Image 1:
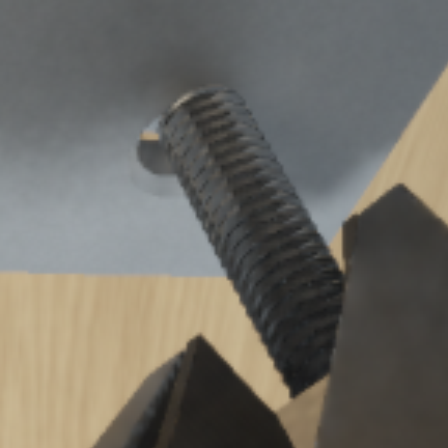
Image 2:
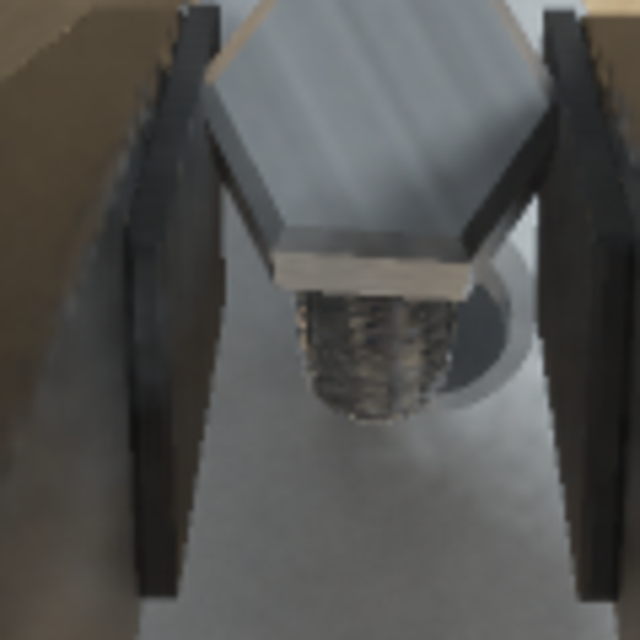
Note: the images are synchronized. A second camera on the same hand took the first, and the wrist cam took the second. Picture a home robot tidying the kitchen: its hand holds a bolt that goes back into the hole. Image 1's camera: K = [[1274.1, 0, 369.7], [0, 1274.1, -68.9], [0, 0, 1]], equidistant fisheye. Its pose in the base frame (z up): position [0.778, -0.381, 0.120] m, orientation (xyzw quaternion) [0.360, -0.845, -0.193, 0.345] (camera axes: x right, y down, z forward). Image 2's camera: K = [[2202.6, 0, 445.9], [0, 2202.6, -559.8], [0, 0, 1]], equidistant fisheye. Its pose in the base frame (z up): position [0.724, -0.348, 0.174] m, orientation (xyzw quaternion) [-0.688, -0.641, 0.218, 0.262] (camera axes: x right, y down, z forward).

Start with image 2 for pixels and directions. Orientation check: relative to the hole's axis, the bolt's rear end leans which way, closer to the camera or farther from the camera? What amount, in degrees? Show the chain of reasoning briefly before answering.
If it were straight, the bolt would be seen about 16° from end-on
It's seen about 16° from end-on
Its rear end leans 16 - 16 = 0°
=> 0°
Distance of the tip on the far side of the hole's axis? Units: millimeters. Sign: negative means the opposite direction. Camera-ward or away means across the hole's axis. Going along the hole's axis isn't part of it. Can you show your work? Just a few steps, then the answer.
Image 2: tip at (374, 353), hole at (427, 307)
Image 1: tip at (200, 118), hole at (192, 149)
Let g be the gap along the axis, d the offset away from image 2's camera, and s the offset to the right in image 2
s ≈ -3.2 mm
In image 2 it looks -3.4 mm out along the axis: 0.3 g + 0.95 d + 0.04 s = -3.4
In image 1 it looks -2.5 mm out along the axis: 0.77 g + 0.61 d + 0.16 s = -2.5
Solving: g = 0.2 mm, d = -3.5 mm
=> -3.5
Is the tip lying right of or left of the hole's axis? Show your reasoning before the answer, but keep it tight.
Tip at (374, 353), hole at (427, 307)
Gap along the axis ≈ 0.2 mm
Pushed straight in, it lands at (374, 354)
Its miss has a component of 49.6 px left
Scale that way ≈ 15.48 px/mm
Offset = 49.6 / 15.48 = 3.2 mm
=> left
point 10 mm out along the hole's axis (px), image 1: (227, 217)
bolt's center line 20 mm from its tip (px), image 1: (276, 260)
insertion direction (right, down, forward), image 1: [-0.44, -0.58, 0.69]
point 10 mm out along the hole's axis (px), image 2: (432, 259)
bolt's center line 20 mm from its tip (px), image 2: (377, 257)
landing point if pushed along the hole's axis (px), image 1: (199, 117)
